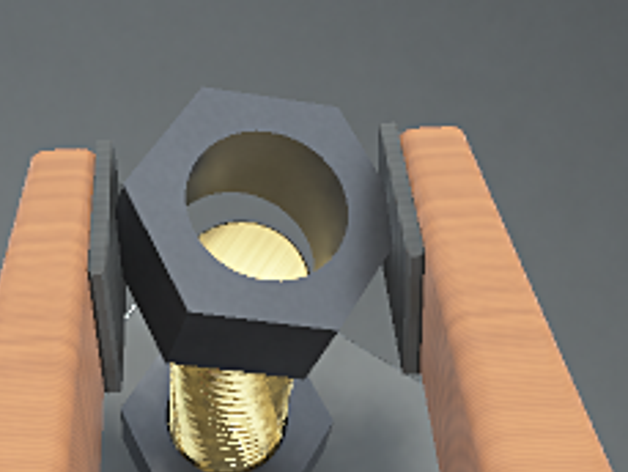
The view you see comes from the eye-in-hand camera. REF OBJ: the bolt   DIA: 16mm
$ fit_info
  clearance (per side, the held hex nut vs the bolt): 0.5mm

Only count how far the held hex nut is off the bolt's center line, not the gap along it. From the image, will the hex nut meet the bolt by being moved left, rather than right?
No
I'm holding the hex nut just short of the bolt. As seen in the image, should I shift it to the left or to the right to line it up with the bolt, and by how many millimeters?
To the right, 0.6 mm
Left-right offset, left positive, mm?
0.6 mm
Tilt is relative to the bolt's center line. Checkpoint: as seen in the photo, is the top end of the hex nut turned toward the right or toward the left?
right
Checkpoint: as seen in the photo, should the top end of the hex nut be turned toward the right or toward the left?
left
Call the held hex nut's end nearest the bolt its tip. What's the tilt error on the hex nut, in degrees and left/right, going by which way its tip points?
9° left
